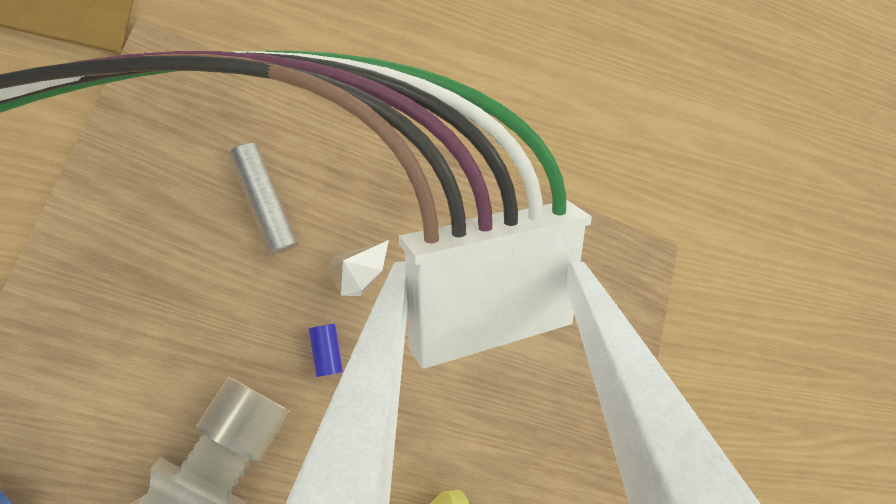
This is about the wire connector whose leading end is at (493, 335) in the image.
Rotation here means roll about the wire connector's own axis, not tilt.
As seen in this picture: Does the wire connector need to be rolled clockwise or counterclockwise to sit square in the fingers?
Clockwise
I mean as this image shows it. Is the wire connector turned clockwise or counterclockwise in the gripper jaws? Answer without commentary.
Counterclockwise
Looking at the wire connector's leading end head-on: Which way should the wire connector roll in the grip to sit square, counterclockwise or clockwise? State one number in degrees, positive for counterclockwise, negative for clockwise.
25
